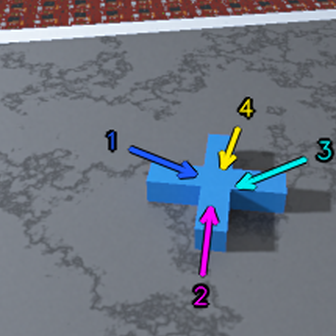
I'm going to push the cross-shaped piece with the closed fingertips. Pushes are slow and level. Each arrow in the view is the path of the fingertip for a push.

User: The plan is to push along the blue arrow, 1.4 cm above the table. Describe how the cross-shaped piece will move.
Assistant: It slides, and turns counterclockwise by about 15° (seen from above).
